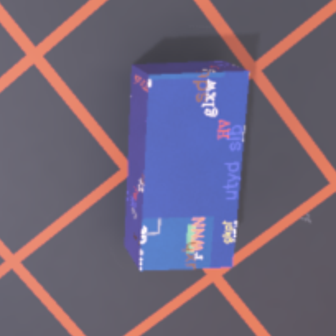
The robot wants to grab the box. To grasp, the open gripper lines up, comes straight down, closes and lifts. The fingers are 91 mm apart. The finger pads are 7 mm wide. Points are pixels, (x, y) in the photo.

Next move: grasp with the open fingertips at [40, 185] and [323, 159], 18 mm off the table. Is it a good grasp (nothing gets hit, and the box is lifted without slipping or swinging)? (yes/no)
yes
